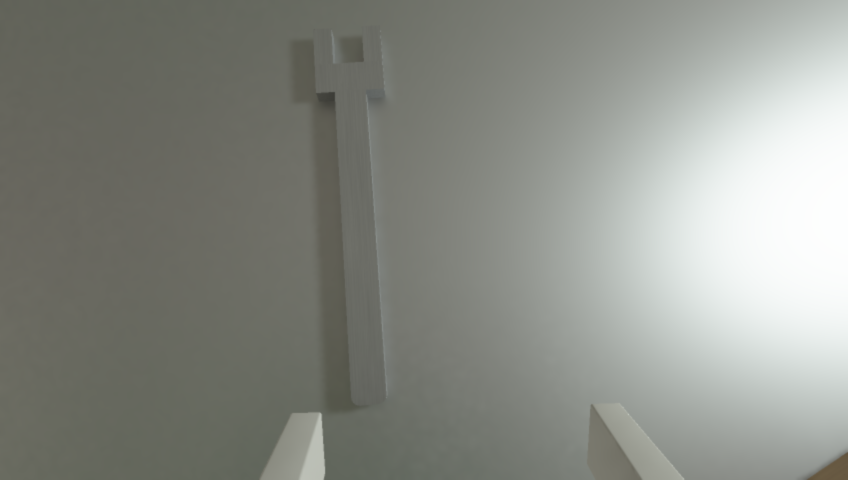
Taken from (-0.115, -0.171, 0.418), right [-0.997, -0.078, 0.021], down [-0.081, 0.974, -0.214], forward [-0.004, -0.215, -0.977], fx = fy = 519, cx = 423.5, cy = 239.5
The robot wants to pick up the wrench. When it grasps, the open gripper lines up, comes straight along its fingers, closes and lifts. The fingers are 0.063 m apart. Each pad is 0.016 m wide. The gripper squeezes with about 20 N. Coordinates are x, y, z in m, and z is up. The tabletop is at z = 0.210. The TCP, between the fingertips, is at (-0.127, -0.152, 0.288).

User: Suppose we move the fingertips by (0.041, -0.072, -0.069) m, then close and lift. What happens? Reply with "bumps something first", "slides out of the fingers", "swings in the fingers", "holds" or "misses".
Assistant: holds

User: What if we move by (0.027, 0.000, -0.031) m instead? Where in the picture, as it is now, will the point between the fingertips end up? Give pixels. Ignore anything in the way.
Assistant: (357, 415)

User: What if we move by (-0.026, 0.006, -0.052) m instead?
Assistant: (521, 439)

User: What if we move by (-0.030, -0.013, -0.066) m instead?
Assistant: (524, 379)

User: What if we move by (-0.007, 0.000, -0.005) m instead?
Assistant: (484, 438)

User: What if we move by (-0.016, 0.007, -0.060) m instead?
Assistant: (486, 435)

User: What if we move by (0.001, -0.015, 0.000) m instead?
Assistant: (454, 374)
